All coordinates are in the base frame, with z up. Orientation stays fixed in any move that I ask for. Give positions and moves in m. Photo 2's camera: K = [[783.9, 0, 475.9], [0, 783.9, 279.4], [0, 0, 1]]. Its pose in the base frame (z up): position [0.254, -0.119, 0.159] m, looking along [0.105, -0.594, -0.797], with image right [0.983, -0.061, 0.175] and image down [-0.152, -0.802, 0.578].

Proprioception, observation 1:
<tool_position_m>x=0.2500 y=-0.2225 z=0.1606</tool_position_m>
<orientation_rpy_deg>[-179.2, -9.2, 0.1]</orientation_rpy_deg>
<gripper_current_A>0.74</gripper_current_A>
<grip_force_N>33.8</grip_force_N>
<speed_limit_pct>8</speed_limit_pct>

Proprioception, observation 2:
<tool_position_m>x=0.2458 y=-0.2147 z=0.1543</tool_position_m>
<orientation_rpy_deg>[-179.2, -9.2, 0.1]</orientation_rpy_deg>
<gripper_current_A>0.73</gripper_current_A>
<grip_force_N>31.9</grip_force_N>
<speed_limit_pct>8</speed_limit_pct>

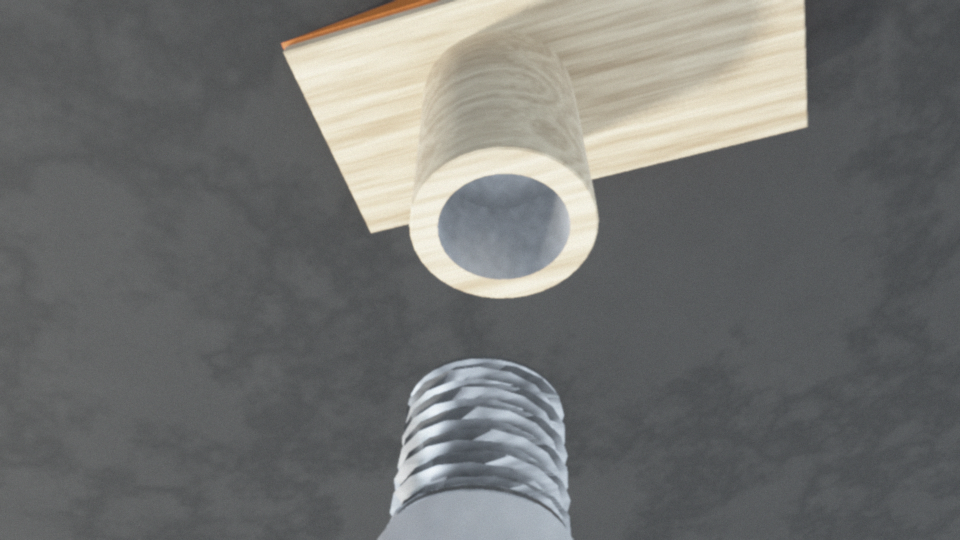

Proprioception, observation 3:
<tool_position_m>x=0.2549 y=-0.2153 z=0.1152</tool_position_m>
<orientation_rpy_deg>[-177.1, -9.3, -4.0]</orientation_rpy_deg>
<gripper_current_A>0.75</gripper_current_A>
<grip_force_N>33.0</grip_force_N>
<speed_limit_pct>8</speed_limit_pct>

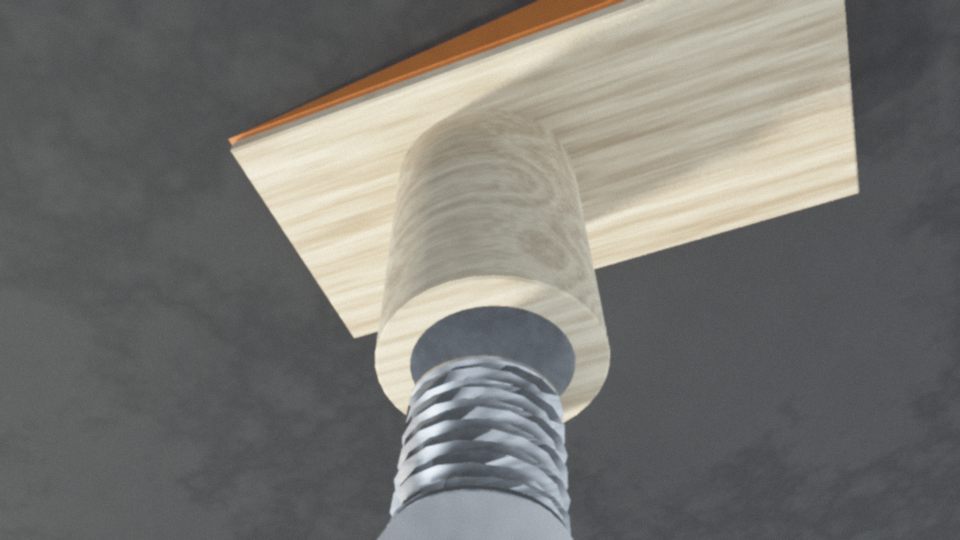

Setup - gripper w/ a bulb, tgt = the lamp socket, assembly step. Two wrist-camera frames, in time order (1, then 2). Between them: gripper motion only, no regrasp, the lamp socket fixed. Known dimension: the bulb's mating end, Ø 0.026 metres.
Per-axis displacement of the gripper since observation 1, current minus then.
x=0.0049 y=0.0072 z=-0.0454

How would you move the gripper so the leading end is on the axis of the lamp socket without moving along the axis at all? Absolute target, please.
x=0.2563 y=-0.2106 z=0.1157

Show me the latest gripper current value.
0.75 A
